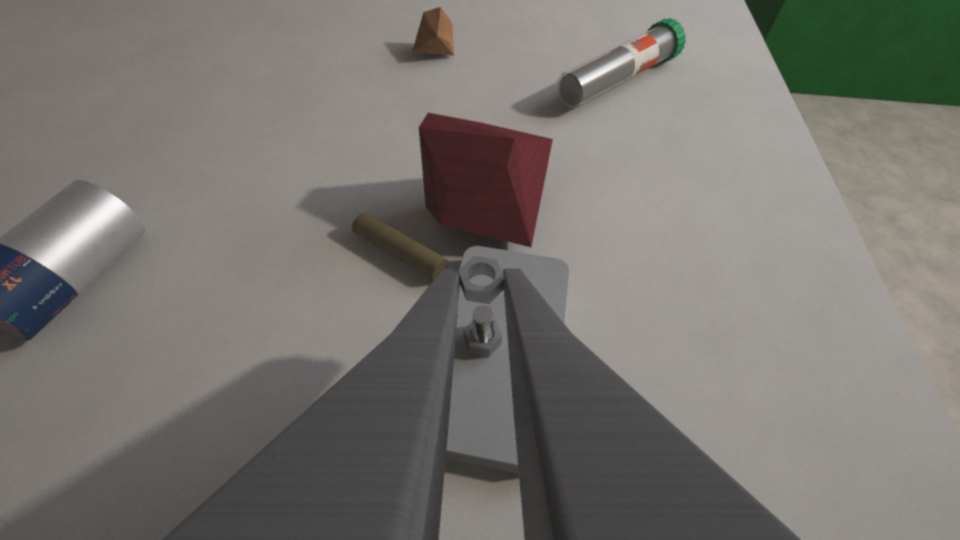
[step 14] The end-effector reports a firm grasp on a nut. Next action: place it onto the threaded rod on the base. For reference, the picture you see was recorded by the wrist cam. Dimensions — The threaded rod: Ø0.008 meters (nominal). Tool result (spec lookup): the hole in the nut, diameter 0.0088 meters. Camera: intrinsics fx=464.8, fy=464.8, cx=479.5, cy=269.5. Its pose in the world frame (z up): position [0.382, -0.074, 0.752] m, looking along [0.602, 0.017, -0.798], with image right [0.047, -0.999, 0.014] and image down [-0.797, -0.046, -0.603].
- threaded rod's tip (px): (483, 314)
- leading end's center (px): (481, 286)
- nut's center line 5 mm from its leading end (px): (481, 277)
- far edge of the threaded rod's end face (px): (483, 305)
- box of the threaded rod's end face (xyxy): [472, 305, 494, 323]
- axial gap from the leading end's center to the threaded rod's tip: 18.1 mm
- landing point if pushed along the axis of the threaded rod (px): (480, 315)
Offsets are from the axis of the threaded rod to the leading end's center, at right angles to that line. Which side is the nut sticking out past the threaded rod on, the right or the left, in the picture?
left
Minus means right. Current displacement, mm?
1.0 mm
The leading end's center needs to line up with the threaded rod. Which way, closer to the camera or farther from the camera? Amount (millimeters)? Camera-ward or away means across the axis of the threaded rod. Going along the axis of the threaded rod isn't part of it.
0.6 mm farther
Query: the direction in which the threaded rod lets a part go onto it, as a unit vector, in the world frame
[0.00, 0.00, -1.00]
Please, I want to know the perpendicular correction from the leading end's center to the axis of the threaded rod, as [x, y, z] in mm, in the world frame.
[0.6, -1.0, 0.0]
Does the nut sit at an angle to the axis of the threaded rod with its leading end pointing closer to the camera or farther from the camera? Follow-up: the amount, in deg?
2 degrees farther
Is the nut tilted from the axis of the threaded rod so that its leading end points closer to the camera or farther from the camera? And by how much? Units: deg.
2 degrees farther
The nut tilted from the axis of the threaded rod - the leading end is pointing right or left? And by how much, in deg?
1 degree right
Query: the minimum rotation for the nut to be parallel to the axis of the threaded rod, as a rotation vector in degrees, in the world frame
[1, 2, 0]
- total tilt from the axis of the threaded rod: 2 degrees
